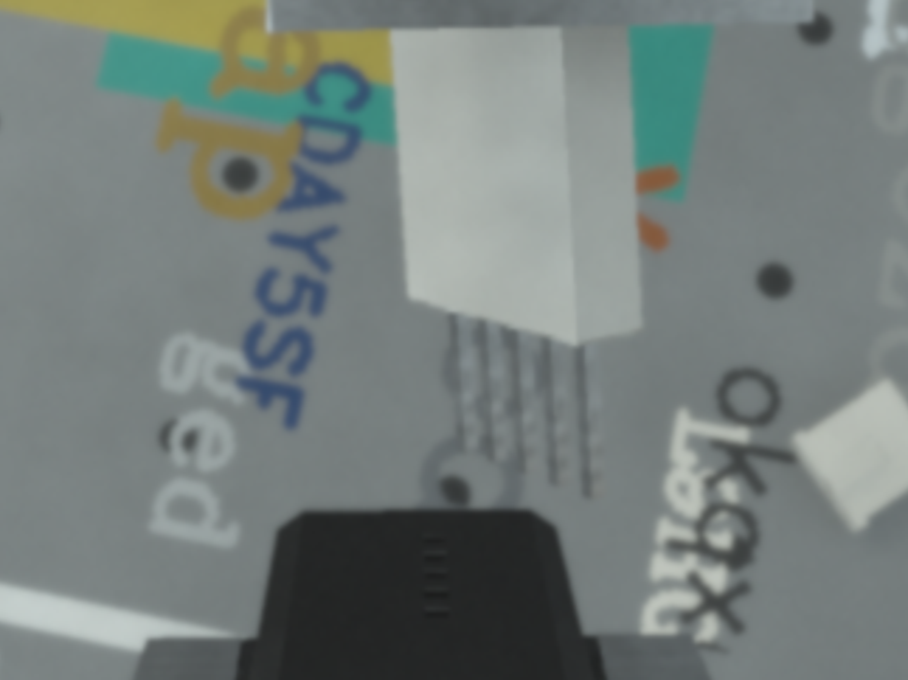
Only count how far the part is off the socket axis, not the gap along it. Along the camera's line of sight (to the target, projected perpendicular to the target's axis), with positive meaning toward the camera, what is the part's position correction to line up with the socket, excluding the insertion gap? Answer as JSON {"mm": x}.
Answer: {"mm": -1.1}
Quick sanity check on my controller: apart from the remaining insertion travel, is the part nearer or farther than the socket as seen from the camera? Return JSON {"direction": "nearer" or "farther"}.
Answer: {"direction": "nearer"}
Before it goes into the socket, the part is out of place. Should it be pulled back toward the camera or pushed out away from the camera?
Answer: Pushed out
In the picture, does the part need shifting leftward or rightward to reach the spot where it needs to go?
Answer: It needs shifting leftward.
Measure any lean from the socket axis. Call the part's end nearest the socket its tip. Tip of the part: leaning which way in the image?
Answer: Right
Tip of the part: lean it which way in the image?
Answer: Left
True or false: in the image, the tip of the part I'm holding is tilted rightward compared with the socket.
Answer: True
